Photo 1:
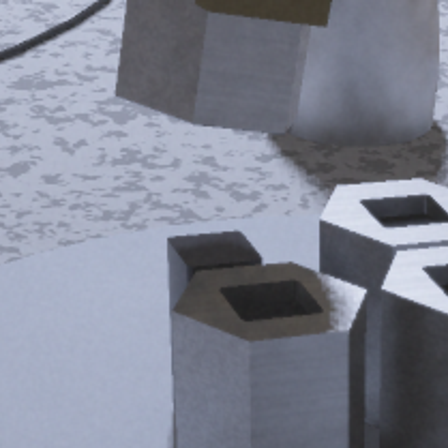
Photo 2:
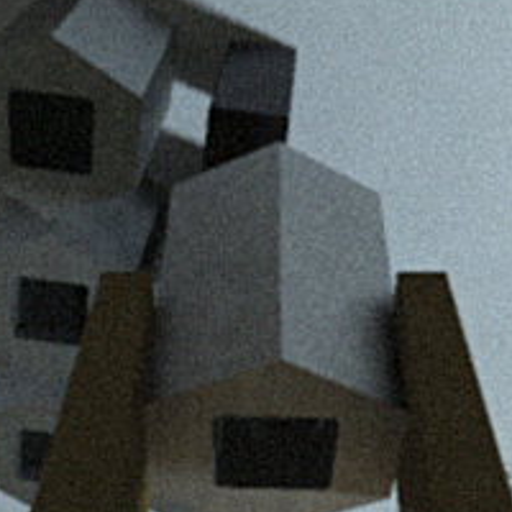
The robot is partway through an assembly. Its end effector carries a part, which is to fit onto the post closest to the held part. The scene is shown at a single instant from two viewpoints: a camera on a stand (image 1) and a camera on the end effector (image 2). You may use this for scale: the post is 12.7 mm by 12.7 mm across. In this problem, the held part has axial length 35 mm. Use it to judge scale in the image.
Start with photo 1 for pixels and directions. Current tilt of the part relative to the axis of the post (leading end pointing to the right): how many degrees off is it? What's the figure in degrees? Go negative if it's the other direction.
-9

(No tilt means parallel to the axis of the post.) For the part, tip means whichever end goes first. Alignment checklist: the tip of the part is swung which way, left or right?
left

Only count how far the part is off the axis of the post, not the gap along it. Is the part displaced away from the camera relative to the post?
Yes

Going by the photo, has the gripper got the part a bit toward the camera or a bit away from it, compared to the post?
A bit away from the camera, 6 mm.

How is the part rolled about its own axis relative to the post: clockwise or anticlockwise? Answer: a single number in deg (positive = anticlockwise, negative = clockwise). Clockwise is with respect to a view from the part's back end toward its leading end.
4

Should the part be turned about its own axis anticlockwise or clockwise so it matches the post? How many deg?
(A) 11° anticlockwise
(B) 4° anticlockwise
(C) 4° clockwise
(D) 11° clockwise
C

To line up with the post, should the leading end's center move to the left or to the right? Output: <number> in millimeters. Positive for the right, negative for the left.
0

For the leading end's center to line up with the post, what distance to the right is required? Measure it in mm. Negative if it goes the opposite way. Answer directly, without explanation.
0

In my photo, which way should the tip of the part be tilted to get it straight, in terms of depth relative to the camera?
Away from the camera

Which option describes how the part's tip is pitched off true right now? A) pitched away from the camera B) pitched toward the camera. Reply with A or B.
B
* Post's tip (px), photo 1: [214, 248]
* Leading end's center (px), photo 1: [207, 107]
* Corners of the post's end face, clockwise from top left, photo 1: [165, 237], [240, 230], [264, 259], [187, 267]
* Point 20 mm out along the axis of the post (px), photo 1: [211, 132]
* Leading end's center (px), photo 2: [273, 232]
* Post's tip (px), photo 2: [244, 148]
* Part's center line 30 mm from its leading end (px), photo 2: [273, 415]
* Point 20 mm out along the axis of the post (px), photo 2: [232, 211]
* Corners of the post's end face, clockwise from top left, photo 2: [207, 105], [290, 116], [280, 189], [201, 179]
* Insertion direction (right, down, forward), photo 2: [0.06, -0.47, 0.88]
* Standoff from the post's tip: 22 mm
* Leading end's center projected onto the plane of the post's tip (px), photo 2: [282, 161]
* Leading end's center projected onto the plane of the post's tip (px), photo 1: [211, 233]

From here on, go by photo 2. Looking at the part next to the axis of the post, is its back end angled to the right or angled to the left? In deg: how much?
Right, 5°

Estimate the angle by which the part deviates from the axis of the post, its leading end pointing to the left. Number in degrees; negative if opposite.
5
